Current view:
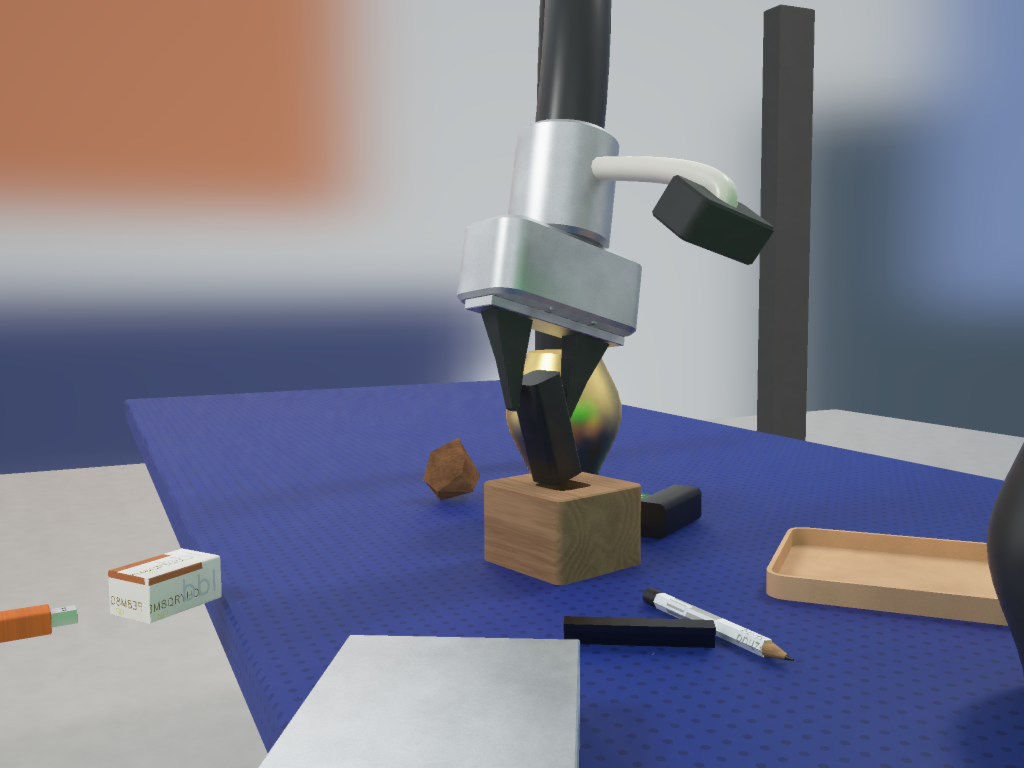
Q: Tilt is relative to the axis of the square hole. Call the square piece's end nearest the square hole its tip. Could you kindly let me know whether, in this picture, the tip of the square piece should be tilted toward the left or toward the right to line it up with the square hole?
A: The tip should be tilted toward the left.
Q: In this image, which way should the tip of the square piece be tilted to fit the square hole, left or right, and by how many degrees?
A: Left, 12 degrees
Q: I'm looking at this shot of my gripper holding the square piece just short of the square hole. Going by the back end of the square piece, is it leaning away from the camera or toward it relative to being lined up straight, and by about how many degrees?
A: Toward the camera, 11°
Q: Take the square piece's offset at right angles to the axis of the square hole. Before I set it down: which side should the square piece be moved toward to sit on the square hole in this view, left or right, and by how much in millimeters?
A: Right, 3 millimeters
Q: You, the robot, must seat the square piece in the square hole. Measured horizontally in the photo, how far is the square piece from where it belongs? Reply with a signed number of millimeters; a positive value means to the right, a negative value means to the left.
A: -3 mm
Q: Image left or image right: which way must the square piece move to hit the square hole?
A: Image right
